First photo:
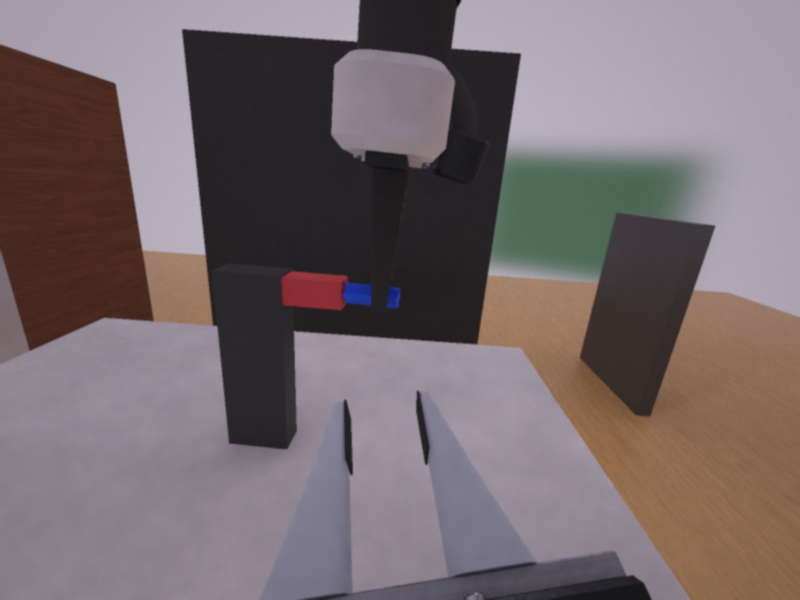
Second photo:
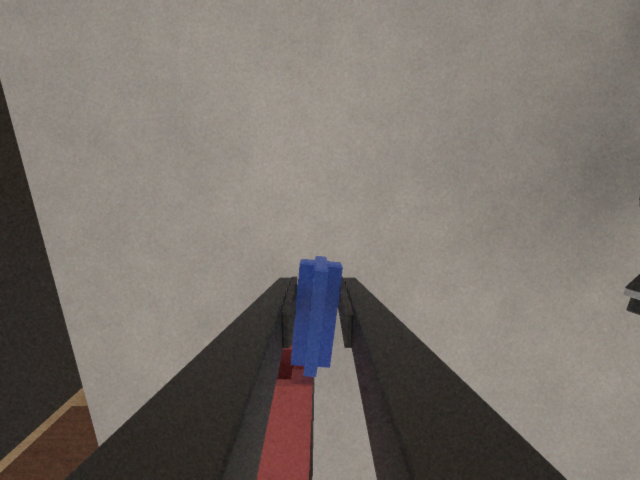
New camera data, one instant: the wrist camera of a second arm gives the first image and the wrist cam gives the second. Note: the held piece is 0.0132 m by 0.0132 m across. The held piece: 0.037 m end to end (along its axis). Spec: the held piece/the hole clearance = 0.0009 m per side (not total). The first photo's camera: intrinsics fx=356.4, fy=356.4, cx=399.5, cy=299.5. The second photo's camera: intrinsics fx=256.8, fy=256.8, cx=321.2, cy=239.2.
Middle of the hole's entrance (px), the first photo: (344, 292)
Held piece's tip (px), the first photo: (345, 292)
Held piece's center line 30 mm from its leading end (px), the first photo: (388, 297)
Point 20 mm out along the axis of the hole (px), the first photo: (372, 295)
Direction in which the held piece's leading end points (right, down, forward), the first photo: [-0.99, -0.11, 0.10]
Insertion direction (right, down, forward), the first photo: [-1.00, -0.09, 0.04]
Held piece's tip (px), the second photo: (310, 363)
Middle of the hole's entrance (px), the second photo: (285, 362)
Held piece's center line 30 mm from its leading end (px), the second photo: (319, 282)
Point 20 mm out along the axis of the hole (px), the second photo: (285, 312)
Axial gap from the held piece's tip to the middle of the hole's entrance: 2.5 mm
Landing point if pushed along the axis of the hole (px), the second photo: (310, 369)
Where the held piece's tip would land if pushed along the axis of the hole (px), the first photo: (342, 292)
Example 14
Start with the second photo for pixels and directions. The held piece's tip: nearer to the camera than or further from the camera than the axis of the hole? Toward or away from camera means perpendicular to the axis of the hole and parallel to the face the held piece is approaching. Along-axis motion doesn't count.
Nearer
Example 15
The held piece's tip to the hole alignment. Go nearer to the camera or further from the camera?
Further
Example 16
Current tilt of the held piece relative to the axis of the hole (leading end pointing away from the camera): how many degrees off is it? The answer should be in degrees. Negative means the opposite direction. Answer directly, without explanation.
0
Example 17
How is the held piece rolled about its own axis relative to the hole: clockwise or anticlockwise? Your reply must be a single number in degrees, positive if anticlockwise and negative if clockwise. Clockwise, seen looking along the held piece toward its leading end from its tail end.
0
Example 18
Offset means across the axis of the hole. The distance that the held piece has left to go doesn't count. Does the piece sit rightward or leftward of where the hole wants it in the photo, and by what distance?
Rightward, 8.9 mm
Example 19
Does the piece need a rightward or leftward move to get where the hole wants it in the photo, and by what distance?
Leftward, 8.9 mm
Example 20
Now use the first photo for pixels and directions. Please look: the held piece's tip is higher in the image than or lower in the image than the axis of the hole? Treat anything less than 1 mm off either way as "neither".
neither
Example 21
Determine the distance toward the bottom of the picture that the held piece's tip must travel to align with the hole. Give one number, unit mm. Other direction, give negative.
+0.2
